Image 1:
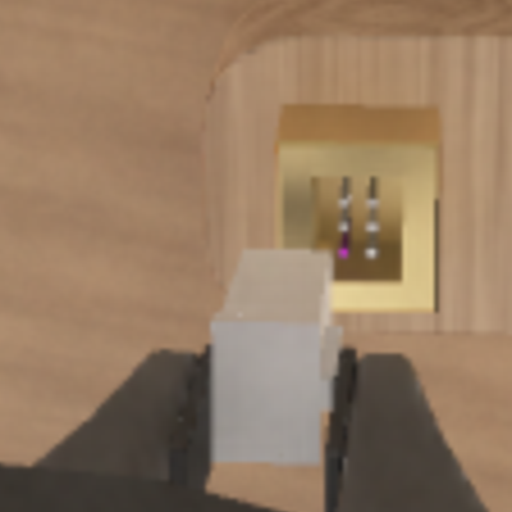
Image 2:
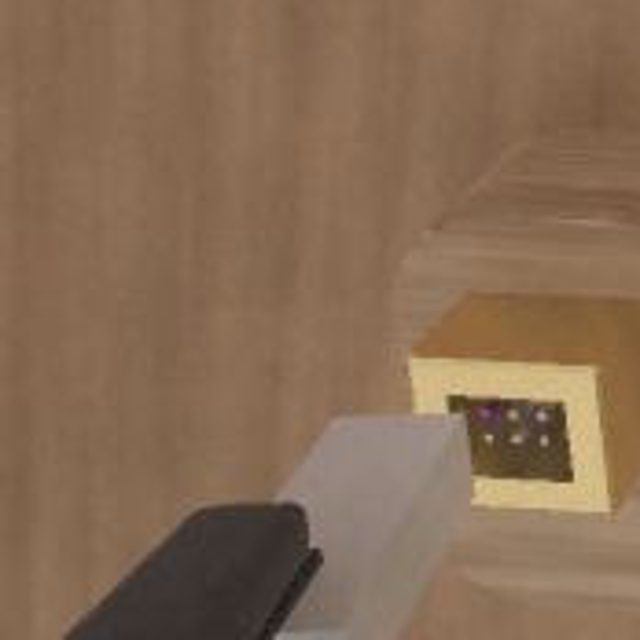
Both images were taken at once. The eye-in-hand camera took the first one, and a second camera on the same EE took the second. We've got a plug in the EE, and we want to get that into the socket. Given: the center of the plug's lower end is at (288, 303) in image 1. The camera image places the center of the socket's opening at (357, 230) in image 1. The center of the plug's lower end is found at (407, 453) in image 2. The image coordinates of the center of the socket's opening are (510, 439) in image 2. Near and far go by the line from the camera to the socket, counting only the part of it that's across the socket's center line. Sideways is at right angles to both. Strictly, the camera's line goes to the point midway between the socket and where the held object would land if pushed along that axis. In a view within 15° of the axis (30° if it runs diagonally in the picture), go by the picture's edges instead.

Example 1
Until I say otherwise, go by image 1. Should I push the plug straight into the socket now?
Not yet. Swing the plug's back end 8 deg further from the camera, pivoting on its leading end. Shift the plug 5.4 mm to the right and 3.5 mm nearer to the camera. Then push it straight in.

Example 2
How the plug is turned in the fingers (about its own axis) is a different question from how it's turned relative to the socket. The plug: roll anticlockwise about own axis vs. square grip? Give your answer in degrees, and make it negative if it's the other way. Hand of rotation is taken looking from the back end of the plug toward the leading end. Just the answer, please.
0
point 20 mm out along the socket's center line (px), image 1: (351, 329)
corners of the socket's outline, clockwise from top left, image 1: (311, 176), (403, 177), (402, 283), (312, 282)
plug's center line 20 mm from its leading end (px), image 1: (268, 383)
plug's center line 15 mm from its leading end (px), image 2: (315, 599)
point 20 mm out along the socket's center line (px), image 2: (372, 625)
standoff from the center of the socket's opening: 9.1 mm
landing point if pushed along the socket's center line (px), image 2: (468, 379)
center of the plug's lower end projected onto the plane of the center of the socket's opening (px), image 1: (294, 259)
